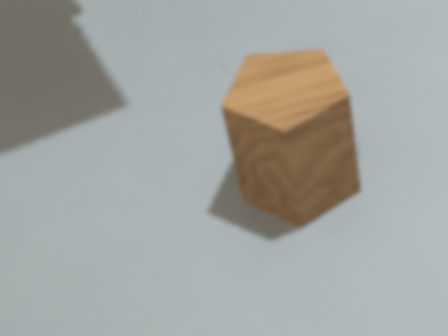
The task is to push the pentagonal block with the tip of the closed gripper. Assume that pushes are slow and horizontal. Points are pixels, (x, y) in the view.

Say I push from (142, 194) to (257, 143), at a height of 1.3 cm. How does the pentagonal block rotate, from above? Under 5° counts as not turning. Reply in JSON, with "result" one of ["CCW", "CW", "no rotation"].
{"result": "CW"}
